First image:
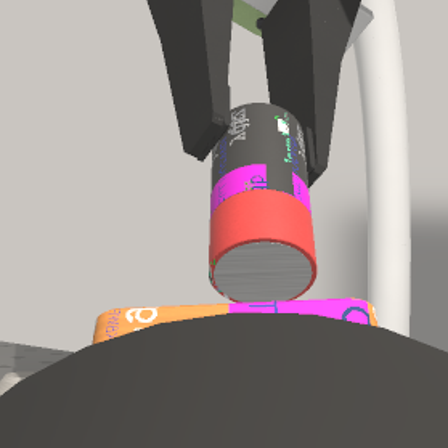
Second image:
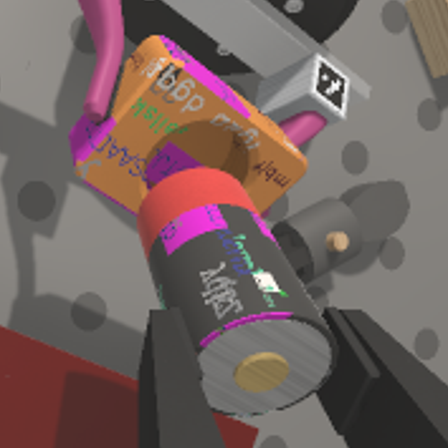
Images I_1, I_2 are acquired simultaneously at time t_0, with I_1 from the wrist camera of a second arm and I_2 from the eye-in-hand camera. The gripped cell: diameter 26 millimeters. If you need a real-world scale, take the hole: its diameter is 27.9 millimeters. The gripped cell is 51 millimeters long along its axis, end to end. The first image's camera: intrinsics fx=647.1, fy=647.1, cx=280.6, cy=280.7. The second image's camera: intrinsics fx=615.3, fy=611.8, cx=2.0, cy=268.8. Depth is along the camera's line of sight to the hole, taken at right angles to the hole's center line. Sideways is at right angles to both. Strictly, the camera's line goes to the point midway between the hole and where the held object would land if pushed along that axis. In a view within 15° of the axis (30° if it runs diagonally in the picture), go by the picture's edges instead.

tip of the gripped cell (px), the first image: (263, 275)
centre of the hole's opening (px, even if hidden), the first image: (229, 355)
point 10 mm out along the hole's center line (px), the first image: (229, 316)
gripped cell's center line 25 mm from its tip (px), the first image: (260, 201)
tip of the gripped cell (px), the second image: (191, 215)
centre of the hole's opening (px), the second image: (198, 174)
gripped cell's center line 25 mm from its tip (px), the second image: (220, 280)
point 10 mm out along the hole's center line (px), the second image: (208, 193)
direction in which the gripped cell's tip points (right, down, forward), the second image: [0.01, -0.61, 0.79]
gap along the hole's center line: 23.7 mm
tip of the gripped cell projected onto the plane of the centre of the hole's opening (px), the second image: (170, 168)
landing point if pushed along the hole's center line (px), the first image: (266, 361)
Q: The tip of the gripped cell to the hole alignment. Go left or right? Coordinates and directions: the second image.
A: right
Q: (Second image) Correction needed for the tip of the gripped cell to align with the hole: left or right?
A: right
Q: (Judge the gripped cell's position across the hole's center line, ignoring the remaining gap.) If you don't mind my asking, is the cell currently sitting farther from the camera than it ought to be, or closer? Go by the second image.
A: closer
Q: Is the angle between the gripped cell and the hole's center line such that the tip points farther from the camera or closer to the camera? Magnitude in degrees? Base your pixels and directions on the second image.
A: 0°
